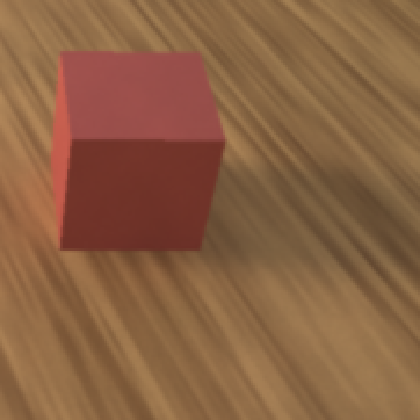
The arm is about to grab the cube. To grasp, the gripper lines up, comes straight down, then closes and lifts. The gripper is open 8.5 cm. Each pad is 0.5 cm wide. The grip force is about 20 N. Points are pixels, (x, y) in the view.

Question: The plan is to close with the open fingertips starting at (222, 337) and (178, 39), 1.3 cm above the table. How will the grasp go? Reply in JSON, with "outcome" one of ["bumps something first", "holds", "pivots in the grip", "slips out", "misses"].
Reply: {"outcome": "holds"}
